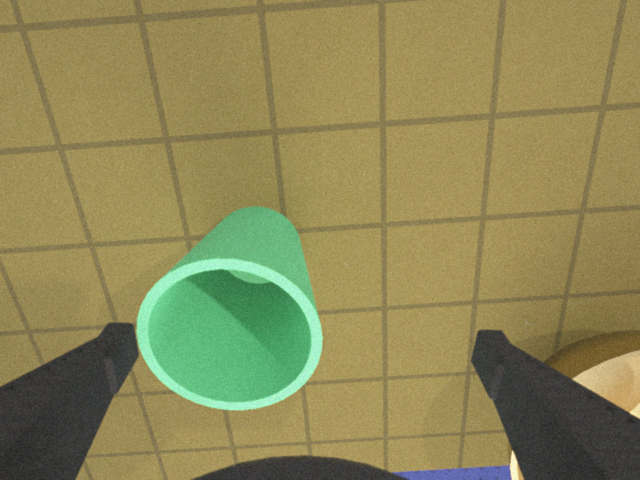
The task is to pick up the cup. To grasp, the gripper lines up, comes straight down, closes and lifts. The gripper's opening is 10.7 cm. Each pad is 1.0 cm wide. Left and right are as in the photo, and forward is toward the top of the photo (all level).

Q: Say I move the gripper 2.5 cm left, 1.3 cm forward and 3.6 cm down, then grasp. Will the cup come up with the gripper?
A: Yes.

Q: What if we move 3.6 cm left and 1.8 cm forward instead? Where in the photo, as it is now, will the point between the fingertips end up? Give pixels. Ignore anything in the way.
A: (185, 294)

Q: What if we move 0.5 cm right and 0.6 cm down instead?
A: (321, 331)
